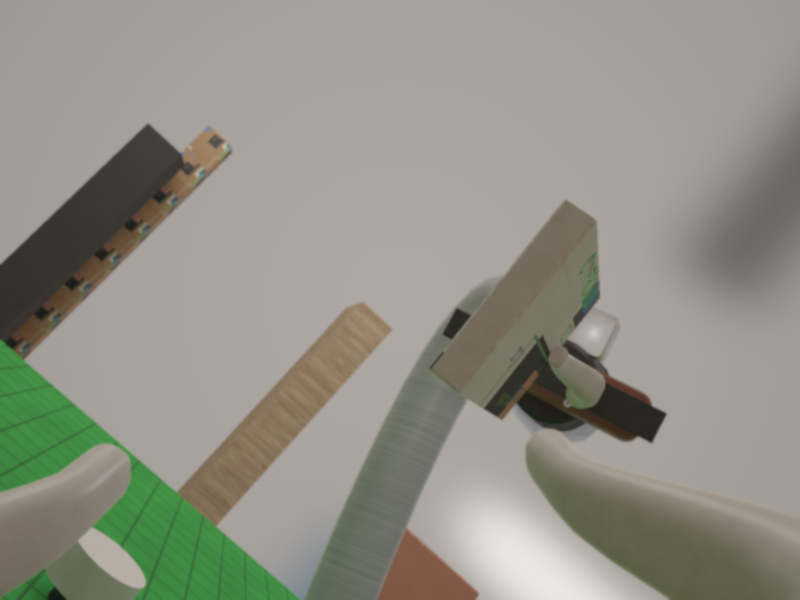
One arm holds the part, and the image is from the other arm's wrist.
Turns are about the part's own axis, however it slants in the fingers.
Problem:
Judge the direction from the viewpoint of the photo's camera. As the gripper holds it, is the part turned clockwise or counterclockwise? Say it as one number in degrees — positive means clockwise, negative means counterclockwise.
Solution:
+11

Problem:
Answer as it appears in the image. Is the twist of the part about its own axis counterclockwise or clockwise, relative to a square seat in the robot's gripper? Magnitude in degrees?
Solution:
11° clockwise

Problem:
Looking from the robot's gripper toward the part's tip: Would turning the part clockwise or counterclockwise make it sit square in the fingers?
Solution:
clockwise
